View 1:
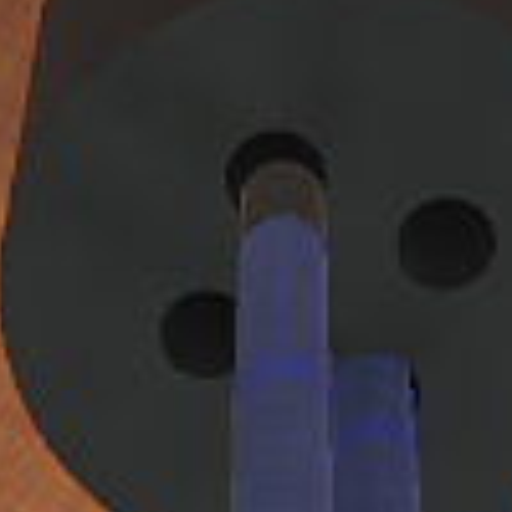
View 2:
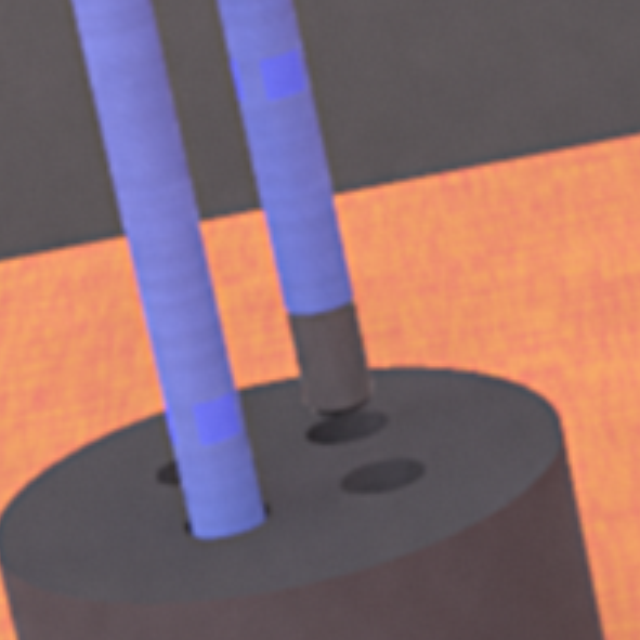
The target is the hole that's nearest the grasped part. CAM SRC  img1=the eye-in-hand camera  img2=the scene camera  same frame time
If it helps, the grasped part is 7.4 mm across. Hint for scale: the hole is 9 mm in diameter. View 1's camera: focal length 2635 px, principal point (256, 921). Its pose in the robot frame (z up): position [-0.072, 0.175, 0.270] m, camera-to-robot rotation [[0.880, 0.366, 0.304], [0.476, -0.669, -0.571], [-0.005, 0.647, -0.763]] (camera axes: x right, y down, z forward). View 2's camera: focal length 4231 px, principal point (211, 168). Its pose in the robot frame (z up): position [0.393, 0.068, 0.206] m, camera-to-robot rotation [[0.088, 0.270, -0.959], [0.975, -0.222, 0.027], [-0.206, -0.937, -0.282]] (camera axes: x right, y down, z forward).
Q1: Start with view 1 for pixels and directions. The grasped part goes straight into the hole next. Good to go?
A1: Yes. It's lined up and straight, so slide it straight in.
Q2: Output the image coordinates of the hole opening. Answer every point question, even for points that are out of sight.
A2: (276, 178)
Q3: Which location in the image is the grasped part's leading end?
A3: (282, 196)
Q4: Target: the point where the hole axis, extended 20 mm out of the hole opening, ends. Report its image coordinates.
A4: (276, 284)
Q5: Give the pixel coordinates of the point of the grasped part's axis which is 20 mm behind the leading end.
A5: (282, 303)
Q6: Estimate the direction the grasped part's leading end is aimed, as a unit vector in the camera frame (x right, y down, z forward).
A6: [0.01, -0.65, 0.76]
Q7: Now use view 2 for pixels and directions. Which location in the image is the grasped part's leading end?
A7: (341, 405)
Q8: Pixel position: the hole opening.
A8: (346, 427)
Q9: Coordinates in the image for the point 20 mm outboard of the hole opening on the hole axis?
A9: (308, 249)
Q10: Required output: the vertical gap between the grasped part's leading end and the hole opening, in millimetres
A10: 2.7
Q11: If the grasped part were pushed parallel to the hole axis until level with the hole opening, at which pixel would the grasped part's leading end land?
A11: (346, 429)
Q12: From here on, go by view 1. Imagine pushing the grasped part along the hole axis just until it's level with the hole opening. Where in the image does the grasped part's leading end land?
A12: (282, 182)
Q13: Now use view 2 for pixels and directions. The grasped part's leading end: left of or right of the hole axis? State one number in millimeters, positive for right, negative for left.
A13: -0.1
